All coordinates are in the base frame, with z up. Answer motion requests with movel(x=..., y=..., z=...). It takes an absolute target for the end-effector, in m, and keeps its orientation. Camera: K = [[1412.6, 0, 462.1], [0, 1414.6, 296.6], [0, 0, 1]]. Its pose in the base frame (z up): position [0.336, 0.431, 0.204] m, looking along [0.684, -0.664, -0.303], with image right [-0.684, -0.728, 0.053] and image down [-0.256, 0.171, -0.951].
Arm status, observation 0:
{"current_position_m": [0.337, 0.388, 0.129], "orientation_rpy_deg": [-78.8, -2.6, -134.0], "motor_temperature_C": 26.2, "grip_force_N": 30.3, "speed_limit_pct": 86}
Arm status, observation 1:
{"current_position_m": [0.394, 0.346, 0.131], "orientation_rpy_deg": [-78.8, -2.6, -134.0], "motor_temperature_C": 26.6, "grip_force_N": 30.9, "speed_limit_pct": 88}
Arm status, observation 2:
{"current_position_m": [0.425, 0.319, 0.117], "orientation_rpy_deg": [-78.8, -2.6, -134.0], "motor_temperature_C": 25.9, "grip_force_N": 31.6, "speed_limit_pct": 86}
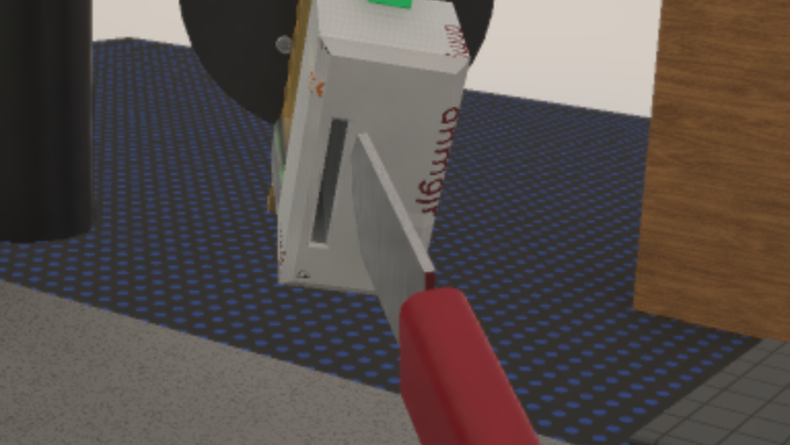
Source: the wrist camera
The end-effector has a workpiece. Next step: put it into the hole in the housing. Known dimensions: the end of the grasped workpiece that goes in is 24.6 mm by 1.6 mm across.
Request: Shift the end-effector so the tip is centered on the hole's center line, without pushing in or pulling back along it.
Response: movel(x=0.429, y=0.321, z=0.109)

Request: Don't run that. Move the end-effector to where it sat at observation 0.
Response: movel(x=0.337, y=0.388, z=0.129)
